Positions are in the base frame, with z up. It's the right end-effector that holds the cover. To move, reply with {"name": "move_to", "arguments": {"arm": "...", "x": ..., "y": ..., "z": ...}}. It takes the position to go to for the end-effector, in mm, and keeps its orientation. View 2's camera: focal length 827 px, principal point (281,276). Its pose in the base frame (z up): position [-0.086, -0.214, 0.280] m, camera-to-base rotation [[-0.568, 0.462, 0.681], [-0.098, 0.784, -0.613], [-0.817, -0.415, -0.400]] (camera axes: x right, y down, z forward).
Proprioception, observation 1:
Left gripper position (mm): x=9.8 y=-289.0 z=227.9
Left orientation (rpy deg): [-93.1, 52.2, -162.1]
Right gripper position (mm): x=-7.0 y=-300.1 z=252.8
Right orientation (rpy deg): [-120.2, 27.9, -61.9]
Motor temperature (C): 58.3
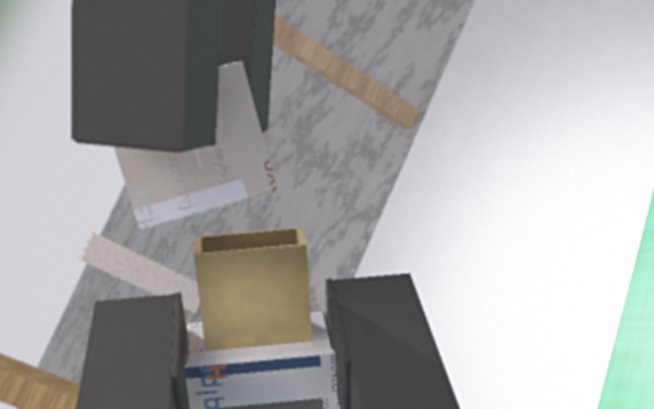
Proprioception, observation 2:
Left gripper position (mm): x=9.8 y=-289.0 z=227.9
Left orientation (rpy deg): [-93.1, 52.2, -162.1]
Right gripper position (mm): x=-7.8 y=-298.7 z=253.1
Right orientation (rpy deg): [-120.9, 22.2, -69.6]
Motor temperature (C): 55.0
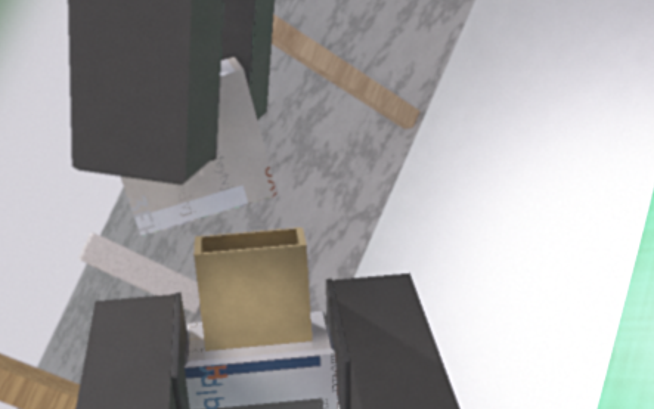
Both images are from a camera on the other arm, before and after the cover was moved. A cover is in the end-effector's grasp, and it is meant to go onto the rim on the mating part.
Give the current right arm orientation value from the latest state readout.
[-120.9, 22.2, -69.6]
